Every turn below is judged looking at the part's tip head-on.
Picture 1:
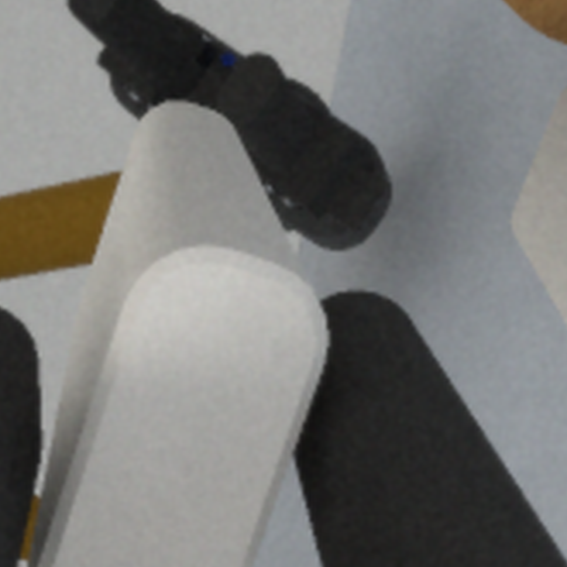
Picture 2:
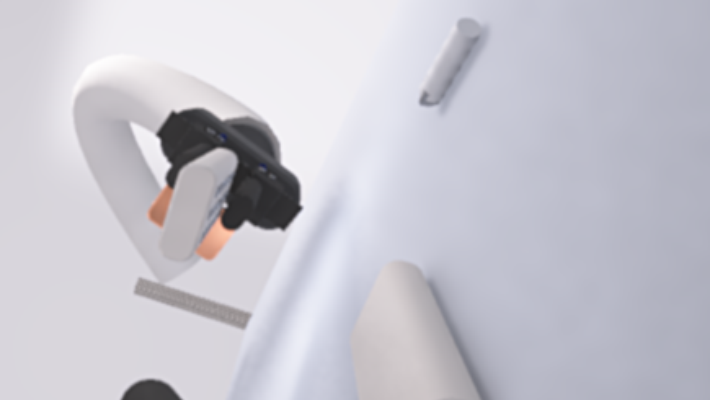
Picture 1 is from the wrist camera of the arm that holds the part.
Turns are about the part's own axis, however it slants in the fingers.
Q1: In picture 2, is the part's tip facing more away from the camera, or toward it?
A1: Toward
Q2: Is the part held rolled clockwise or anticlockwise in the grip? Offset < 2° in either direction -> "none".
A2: Anticlockwise
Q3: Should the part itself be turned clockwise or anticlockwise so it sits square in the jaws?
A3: Clockwise
